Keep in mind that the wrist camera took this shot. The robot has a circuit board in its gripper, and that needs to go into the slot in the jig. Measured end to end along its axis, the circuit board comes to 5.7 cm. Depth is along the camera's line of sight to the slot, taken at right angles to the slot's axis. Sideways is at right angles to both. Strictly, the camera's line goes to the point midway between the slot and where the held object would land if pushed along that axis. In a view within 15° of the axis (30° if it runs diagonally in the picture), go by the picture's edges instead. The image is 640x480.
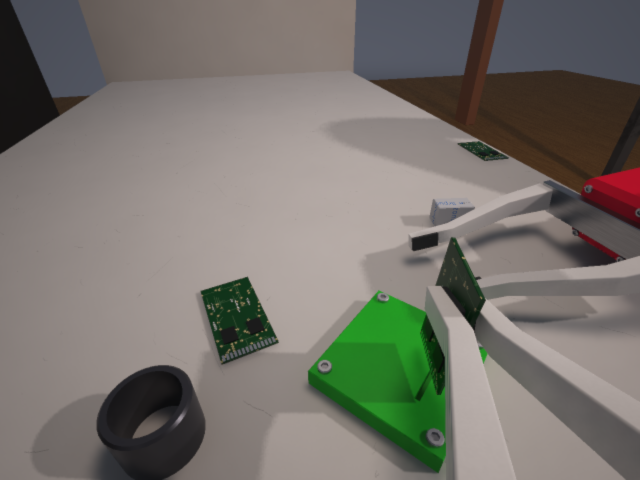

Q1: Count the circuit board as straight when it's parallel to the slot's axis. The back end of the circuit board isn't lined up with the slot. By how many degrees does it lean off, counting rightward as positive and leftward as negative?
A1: +3°
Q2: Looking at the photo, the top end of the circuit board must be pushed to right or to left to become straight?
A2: left
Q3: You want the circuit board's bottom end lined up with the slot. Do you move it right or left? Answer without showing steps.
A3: Right
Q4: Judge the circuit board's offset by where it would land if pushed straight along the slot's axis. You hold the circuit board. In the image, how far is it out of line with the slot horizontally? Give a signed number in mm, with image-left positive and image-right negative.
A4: +2 mm
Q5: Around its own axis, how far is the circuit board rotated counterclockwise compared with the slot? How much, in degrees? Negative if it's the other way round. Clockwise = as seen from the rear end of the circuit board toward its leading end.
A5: 37
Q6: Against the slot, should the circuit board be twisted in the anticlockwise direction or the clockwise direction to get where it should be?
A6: clockwise
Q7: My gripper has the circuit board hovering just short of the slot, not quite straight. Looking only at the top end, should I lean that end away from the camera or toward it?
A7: Away from the camera.
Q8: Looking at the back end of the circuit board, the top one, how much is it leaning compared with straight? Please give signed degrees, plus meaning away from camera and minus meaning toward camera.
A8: -3°
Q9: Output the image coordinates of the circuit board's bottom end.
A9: [429, 361]
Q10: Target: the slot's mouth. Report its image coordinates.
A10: [431, 373]
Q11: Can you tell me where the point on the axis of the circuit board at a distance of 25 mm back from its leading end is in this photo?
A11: [443, 326]
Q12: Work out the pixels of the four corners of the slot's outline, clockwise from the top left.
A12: [441, 349], [446, 351], [419, 401], [414, 398]
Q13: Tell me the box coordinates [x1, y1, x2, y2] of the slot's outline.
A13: [414, 349, 446, 401]
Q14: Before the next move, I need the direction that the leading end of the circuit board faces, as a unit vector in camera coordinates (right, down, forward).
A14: [-0.01, 0.78, 0.63]
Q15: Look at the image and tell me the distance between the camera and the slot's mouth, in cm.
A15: 17.0 cm
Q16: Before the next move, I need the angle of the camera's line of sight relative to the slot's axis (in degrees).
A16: 37
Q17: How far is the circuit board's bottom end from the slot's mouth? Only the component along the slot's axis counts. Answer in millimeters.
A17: 8 mm
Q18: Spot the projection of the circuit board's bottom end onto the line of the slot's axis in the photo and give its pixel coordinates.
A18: [434, 362]
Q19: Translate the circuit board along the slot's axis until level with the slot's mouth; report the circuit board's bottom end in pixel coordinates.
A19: [426, 372]
